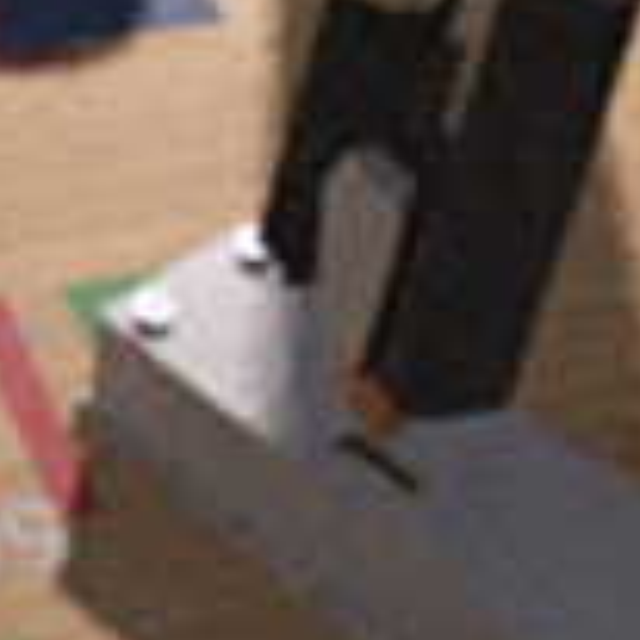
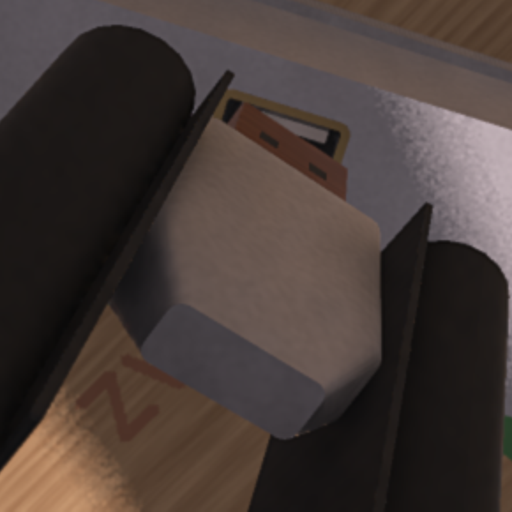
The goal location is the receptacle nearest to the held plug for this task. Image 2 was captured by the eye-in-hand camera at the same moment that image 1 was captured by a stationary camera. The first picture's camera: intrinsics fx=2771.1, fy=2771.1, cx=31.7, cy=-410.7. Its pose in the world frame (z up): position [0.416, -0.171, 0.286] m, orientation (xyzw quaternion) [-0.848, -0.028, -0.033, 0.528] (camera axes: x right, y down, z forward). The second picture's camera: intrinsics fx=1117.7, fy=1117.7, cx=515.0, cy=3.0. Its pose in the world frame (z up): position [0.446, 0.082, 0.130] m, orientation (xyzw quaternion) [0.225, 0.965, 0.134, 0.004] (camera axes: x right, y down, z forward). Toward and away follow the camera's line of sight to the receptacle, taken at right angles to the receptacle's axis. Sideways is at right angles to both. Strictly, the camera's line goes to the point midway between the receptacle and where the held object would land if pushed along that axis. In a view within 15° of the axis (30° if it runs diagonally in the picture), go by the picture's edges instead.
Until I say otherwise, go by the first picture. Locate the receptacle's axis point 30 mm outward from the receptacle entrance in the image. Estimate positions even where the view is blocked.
(410, 292)

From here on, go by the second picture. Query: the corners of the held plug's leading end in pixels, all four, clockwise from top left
(245, 99), (349, 168), (322, 204), (217, 137)

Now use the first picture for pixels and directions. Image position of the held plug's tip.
(367, 409)

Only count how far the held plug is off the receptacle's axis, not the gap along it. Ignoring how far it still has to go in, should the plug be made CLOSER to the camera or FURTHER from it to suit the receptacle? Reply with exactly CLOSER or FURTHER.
FURTHER

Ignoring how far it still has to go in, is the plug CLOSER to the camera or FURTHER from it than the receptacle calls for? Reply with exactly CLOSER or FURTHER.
CLOSER

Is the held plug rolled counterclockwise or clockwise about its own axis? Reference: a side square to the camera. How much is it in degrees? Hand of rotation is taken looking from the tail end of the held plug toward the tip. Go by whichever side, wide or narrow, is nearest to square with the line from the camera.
35° counterclockwise

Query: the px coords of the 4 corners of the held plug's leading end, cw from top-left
(329, 386), (358, 376), (406, 433), (377, 444)

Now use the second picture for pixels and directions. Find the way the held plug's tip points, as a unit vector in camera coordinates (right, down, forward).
[-0.12, -0.22, 0.97]

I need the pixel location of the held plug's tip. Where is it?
(284, 153)

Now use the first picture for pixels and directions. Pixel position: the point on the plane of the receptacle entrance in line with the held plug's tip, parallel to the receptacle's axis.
(356, 470)

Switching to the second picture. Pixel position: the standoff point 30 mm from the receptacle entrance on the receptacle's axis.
(222, 275)

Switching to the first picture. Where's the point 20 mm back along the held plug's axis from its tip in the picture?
(376, 292)

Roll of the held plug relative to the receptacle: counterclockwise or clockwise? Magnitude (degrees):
18° clockwise

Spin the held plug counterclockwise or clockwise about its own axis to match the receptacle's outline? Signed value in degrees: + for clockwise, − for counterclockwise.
-18

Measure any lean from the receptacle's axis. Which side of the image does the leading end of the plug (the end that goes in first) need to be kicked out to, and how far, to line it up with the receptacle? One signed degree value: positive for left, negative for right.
4°

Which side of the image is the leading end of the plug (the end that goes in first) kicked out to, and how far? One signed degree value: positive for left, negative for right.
-4°

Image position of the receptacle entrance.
(377, 465)

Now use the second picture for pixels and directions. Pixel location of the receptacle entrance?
(279, 134)

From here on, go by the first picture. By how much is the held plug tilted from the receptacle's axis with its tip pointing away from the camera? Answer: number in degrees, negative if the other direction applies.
1

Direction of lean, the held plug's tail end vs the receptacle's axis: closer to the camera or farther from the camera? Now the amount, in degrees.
1° closer

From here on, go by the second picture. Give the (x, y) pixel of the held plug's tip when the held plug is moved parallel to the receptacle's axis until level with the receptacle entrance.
(299, 113)

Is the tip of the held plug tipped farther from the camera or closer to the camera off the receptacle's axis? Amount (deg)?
4° farther

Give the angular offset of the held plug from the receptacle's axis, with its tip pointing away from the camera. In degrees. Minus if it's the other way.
4
